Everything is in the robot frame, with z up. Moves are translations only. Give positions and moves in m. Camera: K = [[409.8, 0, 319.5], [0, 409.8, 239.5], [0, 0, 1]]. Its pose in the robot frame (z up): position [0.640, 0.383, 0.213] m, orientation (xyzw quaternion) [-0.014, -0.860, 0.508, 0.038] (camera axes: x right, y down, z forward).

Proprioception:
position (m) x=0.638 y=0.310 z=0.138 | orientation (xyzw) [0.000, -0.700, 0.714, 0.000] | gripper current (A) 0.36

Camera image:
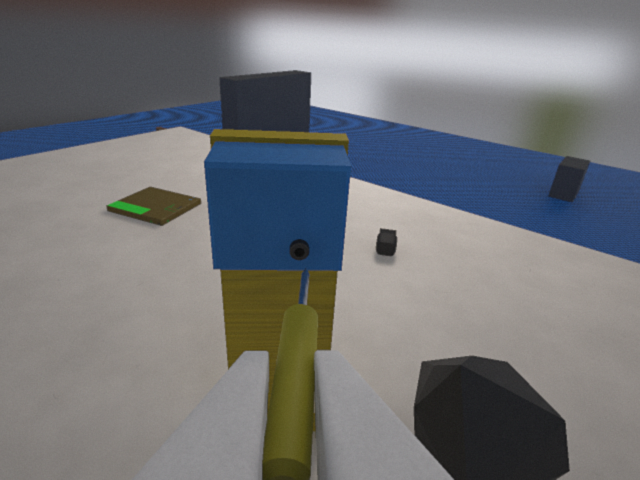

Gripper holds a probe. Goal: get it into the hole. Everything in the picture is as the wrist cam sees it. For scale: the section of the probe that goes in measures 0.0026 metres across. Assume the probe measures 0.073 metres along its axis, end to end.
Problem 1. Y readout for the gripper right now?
0.310 m
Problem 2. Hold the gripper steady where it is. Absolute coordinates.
x=0.638 y=0.310 z=0.138
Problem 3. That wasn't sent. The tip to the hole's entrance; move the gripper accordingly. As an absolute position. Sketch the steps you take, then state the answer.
Now at x=0.638 y=0.310 z=0.138
Move by x=0.002 y=-0.010 z=0.000
x: 0.638 + 0.002 = 0.640
y: 0.310 - 0.010 = 0.300
z: 0.138 + 0.000 = 0.138
Answer: x=0.640 y=0.300 z=0.138
